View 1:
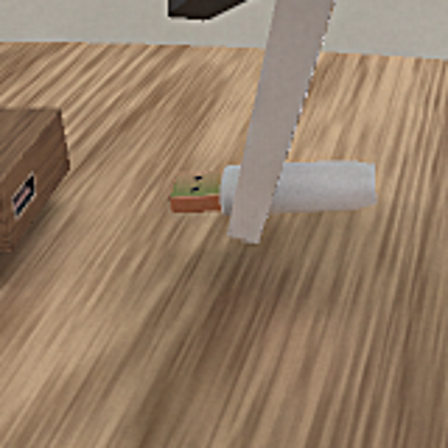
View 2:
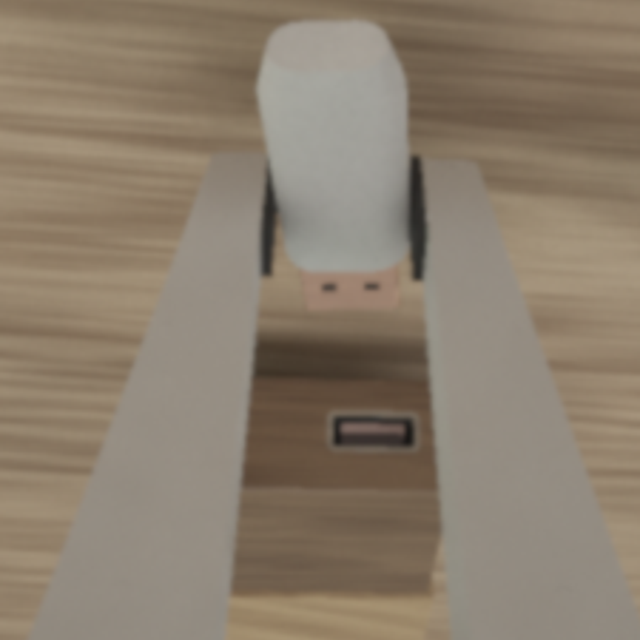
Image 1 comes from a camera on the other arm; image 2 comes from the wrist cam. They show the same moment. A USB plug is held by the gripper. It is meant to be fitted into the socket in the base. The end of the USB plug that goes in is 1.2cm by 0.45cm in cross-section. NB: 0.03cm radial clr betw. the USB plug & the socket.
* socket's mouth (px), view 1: (24, 195)
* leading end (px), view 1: (174, 192)
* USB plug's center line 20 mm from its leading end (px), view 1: (258, 188)
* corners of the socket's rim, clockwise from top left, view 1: (32, 174), (35, 191), (16, 218), (12, 199)
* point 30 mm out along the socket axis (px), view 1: (139, 201)
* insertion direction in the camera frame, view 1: [-0.98, -0.06, 0.21]
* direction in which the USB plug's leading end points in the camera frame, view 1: [-0.99, 0.03, 0.16]
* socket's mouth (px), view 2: (373, 431)
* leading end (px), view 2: (352, 294)
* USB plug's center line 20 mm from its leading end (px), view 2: (343, 206)
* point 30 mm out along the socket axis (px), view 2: (386, 326)
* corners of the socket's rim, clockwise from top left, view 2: (332, 415), (414, 416), (415, 448), (331, 446)
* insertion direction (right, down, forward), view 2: [-0.06, 0.68, 0.73]
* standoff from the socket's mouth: 37.4 mm
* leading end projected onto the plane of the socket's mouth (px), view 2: (342, 430)
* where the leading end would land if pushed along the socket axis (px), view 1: (31, 186)
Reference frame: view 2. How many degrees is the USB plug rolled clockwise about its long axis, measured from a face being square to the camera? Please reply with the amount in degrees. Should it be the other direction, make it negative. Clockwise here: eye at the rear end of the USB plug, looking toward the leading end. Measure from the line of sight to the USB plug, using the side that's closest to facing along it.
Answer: 6
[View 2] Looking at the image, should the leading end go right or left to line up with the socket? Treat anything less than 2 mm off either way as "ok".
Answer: right
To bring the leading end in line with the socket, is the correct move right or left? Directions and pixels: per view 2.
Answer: right
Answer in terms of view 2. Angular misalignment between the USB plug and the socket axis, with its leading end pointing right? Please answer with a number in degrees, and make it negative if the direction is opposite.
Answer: 5
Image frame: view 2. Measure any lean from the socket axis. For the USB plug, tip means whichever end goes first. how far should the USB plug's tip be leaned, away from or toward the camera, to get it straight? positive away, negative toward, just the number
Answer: -4°
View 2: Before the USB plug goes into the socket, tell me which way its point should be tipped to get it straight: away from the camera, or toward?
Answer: Toward
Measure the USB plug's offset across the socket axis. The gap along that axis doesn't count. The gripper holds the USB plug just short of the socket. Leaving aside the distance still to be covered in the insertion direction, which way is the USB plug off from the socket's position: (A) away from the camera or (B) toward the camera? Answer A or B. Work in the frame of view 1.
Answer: A
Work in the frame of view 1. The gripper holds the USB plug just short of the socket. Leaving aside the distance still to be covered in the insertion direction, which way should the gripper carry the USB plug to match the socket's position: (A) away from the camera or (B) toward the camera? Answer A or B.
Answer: B
